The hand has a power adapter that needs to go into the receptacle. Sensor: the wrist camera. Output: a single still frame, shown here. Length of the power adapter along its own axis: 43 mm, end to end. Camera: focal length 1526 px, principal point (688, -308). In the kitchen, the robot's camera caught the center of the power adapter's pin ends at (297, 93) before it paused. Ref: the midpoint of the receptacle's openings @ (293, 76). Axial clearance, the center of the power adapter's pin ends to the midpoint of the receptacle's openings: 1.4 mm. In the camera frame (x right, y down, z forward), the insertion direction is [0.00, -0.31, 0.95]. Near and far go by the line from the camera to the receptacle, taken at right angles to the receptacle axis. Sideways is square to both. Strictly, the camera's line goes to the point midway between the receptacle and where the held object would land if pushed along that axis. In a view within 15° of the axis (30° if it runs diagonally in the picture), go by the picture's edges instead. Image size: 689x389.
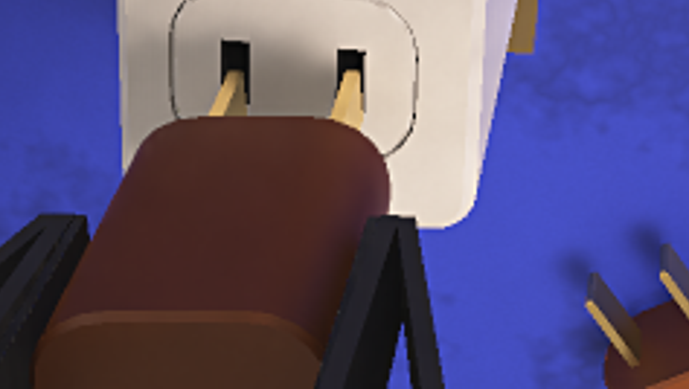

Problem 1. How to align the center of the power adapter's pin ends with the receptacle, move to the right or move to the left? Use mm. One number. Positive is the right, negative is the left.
-1.2
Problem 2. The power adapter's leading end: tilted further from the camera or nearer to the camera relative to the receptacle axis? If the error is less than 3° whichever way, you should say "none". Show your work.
If it were straight, the power adapter would be seen about 35° from end-on
It's seen about 37° from end-on
Its rear end leans 37 - 35 = 2° further from the camera, so its leading end points nearer to the camera
So: none
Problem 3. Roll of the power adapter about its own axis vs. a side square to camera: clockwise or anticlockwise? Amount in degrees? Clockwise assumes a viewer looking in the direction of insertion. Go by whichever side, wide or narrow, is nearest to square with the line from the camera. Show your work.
Across its leading end, its midline runs from (232, 94) to (362, 93)
Square to the camera, that would run from (234, 73) to (359, 113)
So it's rolled about 22° anticlockwise
So: anticlockwise, 22°
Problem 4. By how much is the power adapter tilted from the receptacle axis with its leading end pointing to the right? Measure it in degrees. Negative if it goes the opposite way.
-2
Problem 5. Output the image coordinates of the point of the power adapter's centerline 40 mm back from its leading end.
(191, 370)
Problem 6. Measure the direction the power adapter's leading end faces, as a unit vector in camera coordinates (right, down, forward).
[-0.02, -0.34, 0.94]
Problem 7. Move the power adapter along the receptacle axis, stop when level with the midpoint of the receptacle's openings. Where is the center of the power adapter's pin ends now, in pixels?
(300, 86)
